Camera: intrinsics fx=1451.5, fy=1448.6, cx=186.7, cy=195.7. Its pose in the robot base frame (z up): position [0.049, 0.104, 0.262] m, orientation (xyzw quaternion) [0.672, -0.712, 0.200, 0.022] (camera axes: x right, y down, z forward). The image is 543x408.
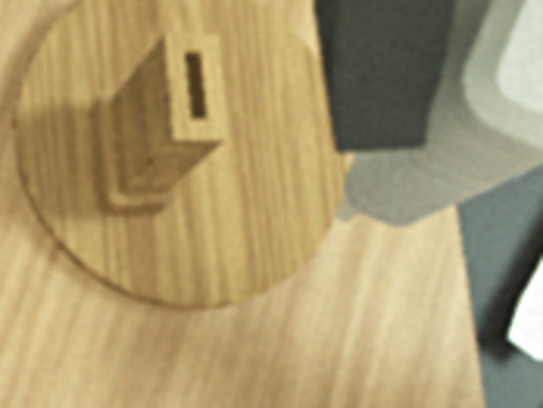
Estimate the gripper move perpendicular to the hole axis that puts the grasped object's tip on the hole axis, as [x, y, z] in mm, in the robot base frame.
[18.9, 22.8, 0.0]
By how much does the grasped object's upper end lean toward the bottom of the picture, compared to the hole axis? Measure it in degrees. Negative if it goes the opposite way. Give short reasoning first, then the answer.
Bottom at [346, 194]
50 mm back along its center line: [397, 153]
If it were straight, that would be at [503, 94]
The difference has a component of 62.7 px toward the bottom of the picture
At about 7.49 px/mm, that's 62.7 / 7.49 = 8.4 mm
Its upper end leans asin(8.4 / 50) = 10° that way, so its bottom points toward the top of the picture
Final answer: 10
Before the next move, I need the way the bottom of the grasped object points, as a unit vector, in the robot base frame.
[0.14, -0.29, -0.95]
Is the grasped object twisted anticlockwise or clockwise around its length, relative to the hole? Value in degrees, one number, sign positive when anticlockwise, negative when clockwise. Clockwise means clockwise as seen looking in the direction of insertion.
-27
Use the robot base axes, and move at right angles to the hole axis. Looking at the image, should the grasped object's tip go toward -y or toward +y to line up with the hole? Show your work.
Move to the right ≈ -24.5 mm, along [-0.10, -1.00, 0.00]
Move toward the bottom of the picture ≈ -16.5 mm, along [-1.00, 0.10, 0.00]
y: -24.5 × -1.0 + -16.5 × 0.1 = 22.8 mm
Final answer: +y
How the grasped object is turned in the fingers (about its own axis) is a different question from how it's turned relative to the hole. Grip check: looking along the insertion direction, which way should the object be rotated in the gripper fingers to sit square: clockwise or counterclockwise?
Counterclockwise
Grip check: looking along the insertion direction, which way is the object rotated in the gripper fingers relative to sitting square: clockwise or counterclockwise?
Clockwise
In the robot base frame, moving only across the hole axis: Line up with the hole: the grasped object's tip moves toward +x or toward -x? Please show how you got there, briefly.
Move to the right ≈ -24.5 mm, along [-0.10, -1.00, 0.00]
Move toward the bottom of the picture ≈ -16.5 mm, along [-1.00, 0.10, 0.00]
x: -24.5 × -0.1 + -16.5 × -1.0 = 19.0 mm
Final answer: +x
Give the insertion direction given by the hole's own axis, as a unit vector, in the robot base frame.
[0.00, 0.00, -1.00]
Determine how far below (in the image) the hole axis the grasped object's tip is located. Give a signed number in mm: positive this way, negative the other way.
16.5
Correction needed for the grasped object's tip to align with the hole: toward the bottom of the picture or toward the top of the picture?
up
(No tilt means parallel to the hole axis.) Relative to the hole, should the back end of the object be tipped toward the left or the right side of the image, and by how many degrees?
Toward the right side, 16 degrees
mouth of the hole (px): [195, 85]
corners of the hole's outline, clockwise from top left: [183, 51], [201, 51], [208, 120], [190, 120]
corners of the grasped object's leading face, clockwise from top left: [352, 171], [358, 174], [340, 217], [334, 214]
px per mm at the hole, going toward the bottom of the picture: 5.9
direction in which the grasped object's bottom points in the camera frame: [-0.02, 0.10, 0.99]
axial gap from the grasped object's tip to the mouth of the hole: 2.0 mm
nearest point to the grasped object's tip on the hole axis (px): [199, 81]
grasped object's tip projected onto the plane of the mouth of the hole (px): [341, 197]
